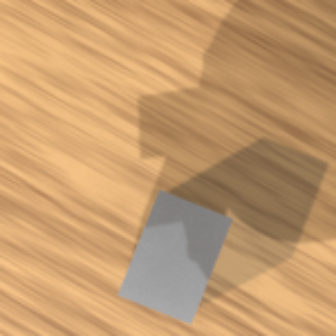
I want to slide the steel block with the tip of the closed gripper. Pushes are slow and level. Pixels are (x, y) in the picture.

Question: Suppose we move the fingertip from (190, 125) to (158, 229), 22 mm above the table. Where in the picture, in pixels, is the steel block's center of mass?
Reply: (174, 255)

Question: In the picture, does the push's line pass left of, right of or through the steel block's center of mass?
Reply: Left of it

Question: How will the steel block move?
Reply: It slides, and turns counterclockwise by about 30° (seen from above).
